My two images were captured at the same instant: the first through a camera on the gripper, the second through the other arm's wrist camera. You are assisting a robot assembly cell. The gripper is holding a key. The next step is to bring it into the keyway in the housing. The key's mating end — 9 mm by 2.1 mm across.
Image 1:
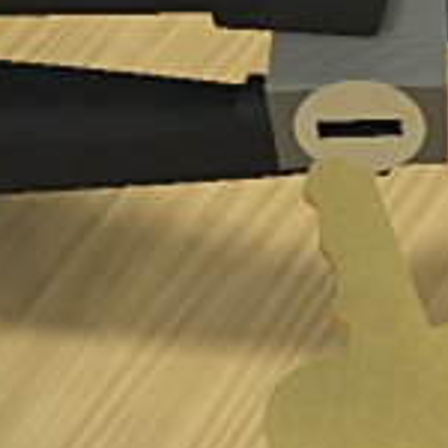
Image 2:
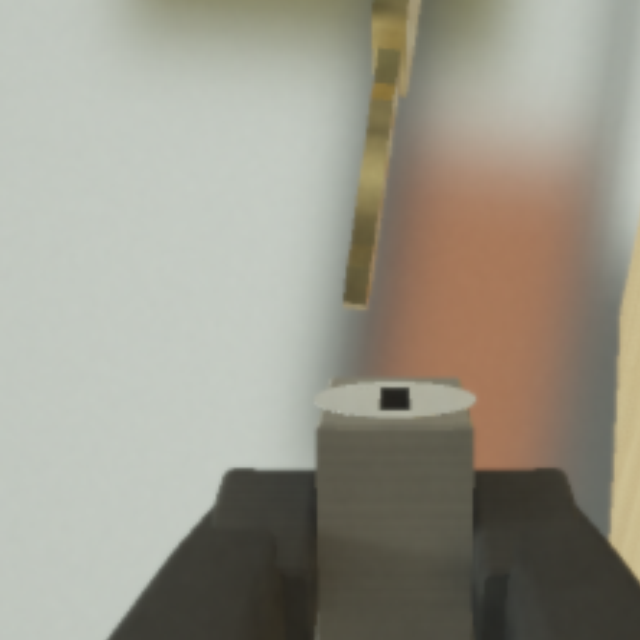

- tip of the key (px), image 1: (324, 165)
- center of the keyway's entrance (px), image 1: (359, 128)
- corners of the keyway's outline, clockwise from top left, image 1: (316, 121), (401, 118), (402, 135), (318, 138)
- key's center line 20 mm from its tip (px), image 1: (377, 321)
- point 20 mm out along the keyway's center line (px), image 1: (352, 264)
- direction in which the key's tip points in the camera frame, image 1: [-0.30, -0.82, 0.48]
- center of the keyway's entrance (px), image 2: (394, 398)
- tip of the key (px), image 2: (354, 306)
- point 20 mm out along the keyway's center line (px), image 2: (394, 182)
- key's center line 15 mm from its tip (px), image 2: (377, 146)
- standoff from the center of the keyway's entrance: 9.1 mm
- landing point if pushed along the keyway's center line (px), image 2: (355, 406)
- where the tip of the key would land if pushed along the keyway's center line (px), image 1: (329, 107)
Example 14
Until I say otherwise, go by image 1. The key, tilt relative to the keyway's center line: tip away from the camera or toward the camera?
toward
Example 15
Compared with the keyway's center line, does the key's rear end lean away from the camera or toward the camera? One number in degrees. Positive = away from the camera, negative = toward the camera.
5
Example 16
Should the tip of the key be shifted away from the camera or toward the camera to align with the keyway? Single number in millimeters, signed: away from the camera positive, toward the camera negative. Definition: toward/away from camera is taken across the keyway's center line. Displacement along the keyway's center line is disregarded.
3.1
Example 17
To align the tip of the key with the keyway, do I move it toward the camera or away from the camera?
away
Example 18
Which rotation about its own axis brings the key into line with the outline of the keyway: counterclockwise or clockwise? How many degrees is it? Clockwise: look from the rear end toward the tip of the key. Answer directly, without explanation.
1 degree counterclockwise
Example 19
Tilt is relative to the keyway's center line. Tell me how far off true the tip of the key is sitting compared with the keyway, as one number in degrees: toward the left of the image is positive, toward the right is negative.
19°
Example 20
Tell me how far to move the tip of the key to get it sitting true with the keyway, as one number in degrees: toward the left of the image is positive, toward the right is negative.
-19°
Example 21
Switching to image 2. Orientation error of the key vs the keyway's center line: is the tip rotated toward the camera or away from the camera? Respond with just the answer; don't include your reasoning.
toward
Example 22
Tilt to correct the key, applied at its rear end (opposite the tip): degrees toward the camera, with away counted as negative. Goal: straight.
18°
